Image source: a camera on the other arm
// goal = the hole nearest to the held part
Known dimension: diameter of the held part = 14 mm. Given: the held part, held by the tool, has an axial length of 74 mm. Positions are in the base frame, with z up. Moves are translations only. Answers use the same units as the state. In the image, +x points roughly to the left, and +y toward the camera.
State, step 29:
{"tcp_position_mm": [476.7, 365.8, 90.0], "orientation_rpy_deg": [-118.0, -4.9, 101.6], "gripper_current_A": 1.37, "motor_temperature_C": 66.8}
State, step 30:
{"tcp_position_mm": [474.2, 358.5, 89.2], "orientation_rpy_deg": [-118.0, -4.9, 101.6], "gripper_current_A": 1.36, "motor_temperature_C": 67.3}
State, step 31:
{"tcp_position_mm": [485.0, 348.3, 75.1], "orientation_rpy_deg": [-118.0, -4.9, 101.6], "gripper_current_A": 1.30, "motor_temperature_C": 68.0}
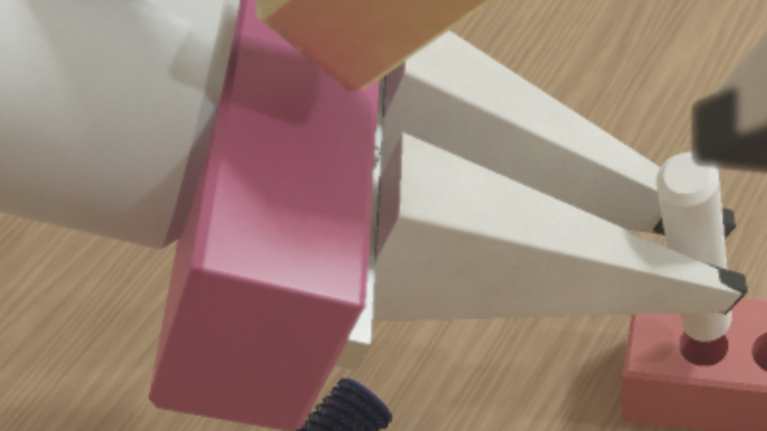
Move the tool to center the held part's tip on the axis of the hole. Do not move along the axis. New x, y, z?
[485.0, 349.1, 75.1]

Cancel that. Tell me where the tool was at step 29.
[476.7, 365.8, 90.0]

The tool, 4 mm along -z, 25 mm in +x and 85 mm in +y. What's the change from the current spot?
[25.0, 85.0, -4.0]
